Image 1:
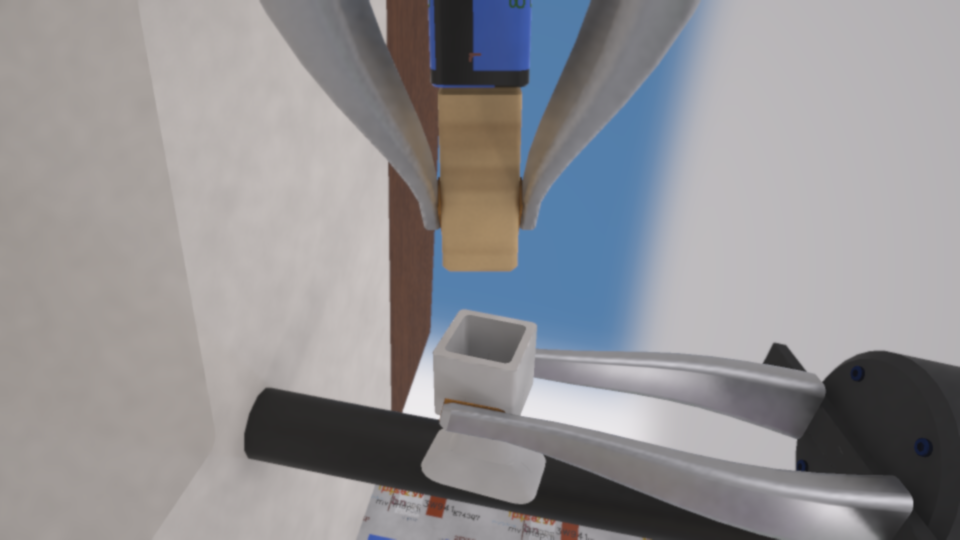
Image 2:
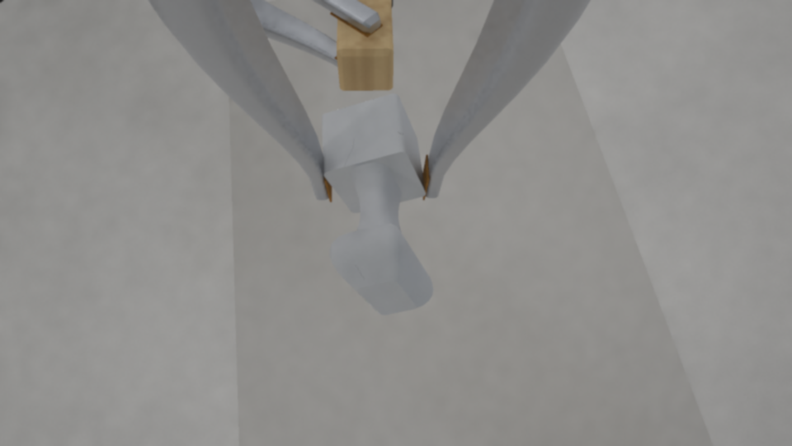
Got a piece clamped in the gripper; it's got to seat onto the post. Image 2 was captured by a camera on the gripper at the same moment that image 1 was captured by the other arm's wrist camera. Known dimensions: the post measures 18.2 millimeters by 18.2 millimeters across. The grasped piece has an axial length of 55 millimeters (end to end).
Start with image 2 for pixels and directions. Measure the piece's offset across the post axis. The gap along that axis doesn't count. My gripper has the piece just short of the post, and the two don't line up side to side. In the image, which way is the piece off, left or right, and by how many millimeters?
Right, 2 mm
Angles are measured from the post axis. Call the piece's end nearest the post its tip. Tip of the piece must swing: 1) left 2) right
2
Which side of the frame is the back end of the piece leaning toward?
Right
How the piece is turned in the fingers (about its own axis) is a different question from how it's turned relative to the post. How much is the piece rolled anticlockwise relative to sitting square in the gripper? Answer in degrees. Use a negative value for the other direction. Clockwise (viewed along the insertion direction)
18
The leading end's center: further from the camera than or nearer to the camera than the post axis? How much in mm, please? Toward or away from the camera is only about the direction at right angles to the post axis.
Nearer, 2 mm
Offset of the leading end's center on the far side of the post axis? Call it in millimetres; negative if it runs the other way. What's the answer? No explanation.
-2
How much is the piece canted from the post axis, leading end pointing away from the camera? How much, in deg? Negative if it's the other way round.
-1
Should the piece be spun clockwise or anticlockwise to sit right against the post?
clockwise
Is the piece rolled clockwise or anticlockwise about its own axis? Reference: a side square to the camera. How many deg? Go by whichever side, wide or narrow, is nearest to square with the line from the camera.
Anticlockwise, 16°
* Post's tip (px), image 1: [480, 258]
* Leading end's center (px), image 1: [486, 337]
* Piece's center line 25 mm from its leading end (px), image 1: [485, 407]
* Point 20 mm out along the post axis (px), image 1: [480, 326]
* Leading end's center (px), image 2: [371, 128]
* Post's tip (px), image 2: [365, 74]
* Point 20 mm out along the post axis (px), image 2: [366, 120]
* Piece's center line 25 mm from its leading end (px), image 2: [378, 197]
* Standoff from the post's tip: 25 mm
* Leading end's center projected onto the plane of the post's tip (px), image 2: [370, 70]
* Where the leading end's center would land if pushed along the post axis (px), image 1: [486, 256]
